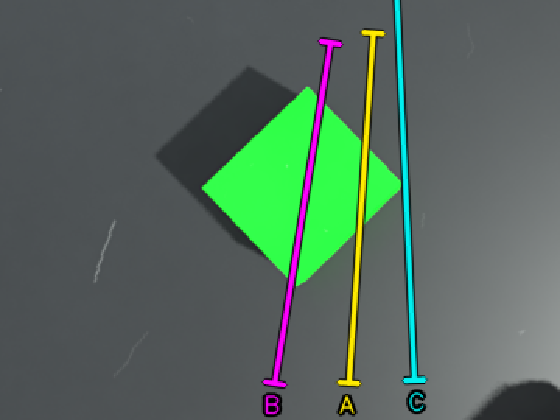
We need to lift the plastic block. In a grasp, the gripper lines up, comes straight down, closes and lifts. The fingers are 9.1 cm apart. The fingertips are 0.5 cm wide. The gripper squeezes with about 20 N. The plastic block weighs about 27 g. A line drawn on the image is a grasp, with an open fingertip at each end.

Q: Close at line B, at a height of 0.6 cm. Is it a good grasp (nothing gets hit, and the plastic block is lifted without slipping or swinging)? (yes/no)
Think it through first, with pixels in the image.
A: Open fingertips: (274, 383) and (330, 42)
Way in: clear.
The fingers overlap it by 2.0 cm from their tips.
Width at the pads: 4.6 cm
Once gripped, the pads press on it about 15° from head-on.
Weight: about 27 g
Center of mass: (306, 188), 0.2 cm horizontally from the middle of where it's gripped
The pads can hold that.
Answer: yes
